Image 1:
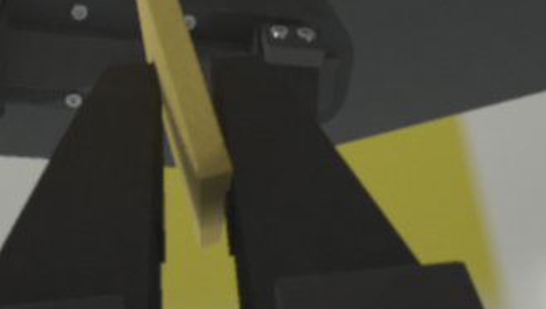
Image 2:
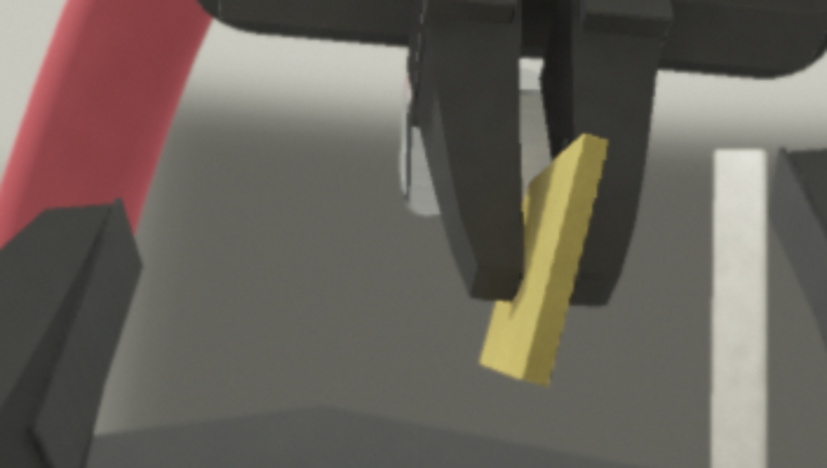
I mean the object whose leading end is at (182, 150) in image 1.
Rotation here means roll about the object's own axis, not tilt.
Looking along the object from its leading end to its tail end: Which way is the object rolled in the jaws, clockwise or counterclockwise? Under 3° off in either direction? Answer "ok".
clockwise
